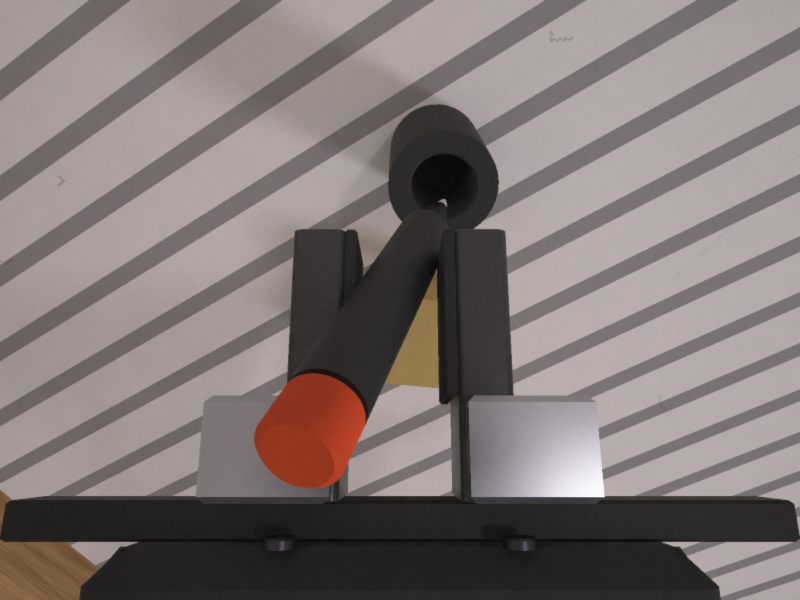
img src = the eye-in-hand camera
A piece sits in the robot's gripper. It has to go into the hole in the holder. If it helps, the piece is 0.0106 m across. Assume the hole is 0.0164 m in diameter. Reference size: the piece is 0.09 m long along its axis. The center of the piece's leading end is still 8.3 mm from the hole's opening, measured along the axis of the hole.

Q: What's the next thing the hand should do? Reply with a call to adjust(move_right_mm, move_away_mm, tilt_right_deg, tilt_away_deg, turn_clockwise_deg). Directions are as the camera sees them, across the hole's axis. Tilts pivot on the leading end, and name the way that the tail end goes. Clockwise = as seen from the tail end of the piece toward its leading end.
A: adjust(0.6, -0.8, 13, 4, 0)

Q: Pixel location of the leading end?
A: [443, 201]

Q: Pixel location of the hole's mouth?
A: [443, 187]

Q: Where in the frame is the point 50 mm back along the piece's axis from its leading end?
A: [391, 292]

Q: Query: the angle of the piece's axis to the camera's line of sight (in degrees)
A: 20.1°

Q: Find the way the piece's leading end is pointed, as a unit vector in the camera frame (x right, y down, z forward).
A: [0.24, -0.45, 0.86]

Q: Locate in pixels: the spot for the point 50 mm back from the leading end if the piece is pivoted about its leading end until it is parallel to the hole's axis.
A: [464, 297]

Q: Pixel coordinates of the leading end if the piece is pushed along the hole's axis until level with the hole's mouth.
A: [441, 190]
